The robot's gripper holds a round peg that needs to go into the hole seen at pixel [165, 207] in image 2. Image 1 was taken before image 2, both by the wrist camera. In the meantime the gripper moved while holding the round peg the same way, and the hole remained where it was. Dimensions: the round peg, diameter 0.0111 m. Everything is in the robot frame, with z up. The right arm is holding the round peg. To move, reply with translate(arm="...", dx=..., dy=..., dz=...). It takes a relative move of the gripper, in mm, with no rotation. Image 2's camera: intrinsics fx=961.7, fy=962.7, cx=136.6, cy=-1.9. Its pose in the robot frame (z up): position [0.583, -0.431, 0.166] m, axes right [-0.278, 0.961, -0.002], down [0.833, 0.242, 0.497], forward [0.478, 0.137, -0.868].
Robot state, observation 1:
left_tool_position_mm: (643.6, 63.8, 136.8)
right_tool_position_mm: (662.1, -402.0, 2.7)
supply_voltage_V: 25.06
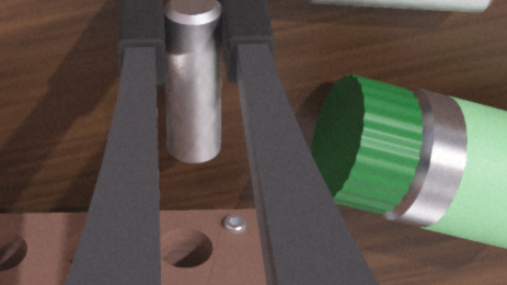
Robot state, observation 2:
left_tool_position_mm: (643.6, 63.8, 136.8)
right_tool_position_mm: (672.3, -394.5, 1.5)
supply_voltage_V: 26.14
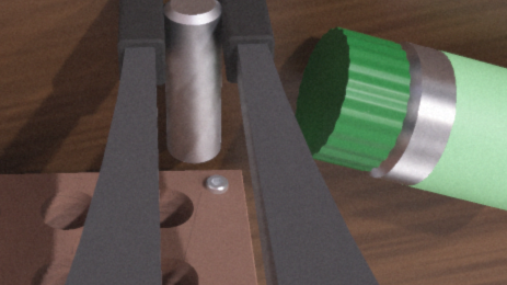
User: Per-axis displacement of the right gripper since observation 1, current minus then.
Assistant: (10.2, 7.5, -1.2)
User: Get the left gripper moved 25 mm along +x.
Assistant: translate(arm="left", dx=25.0, dy=0.0, dz=0.0)
